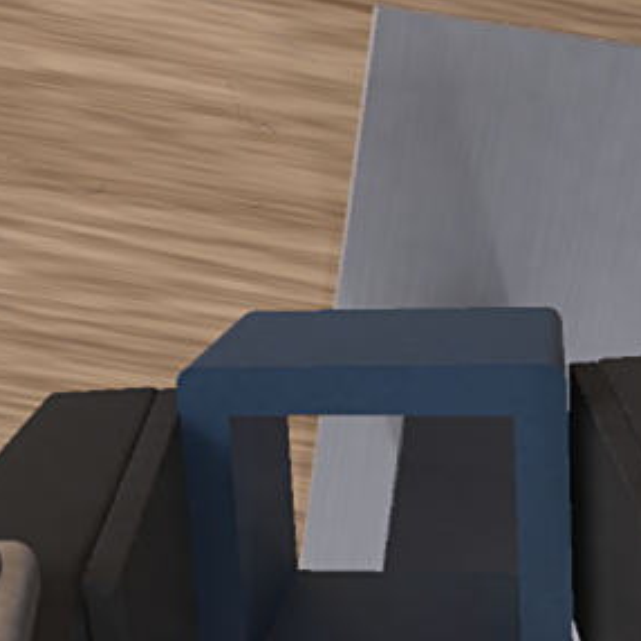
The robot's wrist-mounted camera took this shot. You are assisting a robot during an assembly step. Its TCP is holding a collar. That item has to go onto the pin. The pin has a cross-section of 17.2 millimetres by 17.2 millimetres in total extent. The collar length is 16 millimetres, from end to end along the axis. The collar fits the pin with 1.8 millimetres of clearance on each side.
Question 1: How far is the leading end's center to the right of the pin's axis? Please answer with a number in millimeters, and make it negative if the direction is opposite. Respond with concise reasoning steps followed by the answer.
Leading end at (405, 462), pin at (460, 530)
Gap along the axis ≈ 28.5 mm
Pushed straight on, it lands at (418, 341)
Its miss has a component of 50.4 px left
Scale that way ≈ 8.41 px/mm
Offset = 50.4 / 8.41 = 6.0 mm
=> -6.0
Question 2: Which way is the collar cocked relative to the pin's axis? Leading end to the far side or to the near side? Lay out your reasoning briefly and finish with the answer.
If it were straight, the collar would be seen about 29° from end-on
It's seen about 24° from end-on
Its back end leans 29 - 24 = 5° to the near side, so its leading end points to the far side
=> Far side
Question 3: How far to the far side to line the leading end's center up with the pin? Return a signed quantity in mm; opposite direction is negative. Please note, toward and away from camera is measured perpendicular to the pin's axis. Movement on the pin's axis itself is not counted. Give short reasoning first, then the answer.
Leading end at (405, 462), pin at (460, 530)
Gap along the axis ≈ 28.5 mm
Pushed straight on, it lands at (418, 341)
Its miss has a component of 185.7 px to the near side
Scale that way ≈ 7.66 px/mm
Offset = 185.7 / 7.66 = 24.2 mm
=> 24.2
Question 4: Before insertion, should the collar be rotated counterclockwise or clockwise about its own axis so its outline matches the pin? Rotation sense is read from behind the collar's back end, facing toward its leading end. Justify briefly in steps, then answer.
Across its leading end, its midline runs from (250, 461) to (565, 463)
Matched to the pin, that would run from (251, 432) to (563, 493)
So it's rolled about 11° counterclockwise
=> Clockwise
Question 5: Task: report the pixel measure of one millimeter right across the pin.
8.2
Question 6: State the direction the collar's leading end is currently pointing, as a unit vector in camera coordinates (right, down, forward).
[0.12, -0.16, 0.98]
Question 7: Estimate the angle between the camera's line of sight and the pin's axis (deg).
32
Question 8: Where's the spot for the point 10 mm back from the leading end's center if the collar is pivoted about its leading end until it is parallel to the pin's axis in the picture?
(398, 524)
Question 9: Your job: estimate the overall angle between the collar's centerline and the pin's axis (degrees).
7
